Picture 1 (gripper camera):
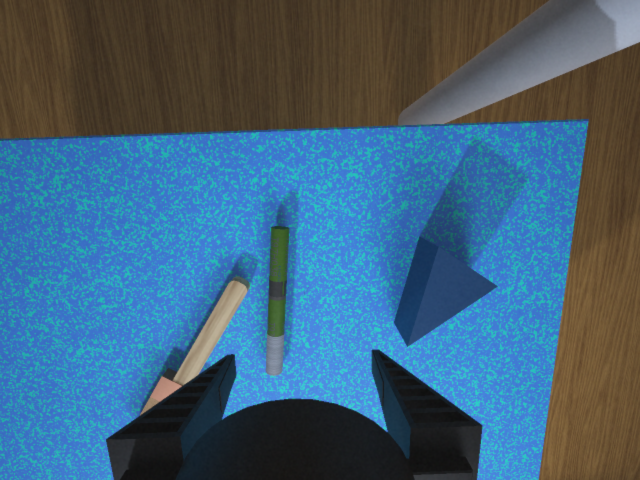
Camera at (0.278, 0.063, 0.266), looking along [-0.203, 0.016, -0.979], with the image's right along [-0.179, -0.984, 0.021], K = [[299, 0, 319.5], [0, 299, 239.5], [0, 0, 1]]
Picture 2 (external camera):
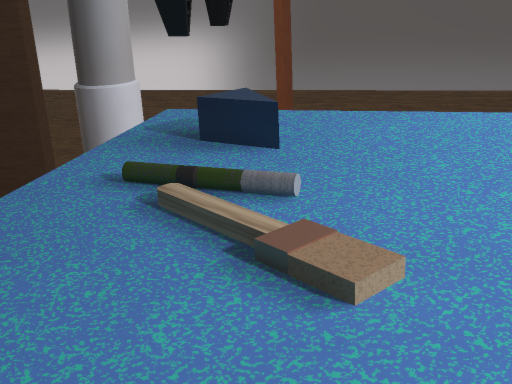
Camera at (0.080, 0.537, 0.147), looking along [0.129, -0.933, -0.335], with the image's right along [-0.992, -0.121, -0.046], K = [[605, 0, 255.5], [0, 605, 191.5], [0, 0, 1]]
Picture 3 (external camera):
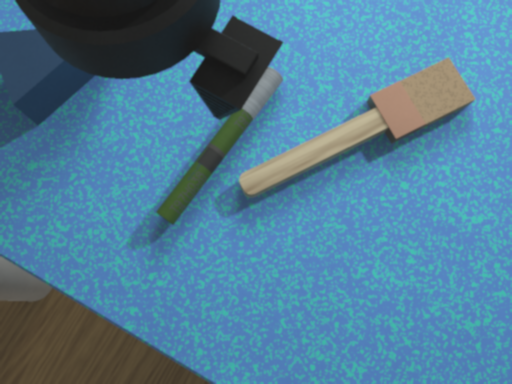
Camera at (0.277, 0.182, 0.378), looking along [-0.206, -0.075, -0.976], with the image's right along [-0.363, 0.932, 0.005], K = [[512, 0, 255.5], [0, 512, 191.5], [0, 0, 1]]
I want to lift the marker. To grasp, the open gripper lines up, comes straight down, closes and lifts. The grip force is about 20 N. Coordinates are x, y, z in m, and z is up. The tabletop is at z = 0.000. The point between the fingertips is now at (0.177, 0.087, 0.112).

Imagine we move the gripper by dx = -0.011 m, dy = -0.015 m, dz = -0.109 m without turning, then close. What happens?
A finger hits the marker on the way in.

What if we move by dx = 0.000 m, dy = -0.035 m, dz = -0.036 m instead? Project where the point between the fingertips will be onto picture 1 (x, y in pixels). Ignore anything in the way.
(355, 322)

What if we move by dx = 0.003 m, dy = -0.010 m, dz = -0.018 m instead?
(320, 338)
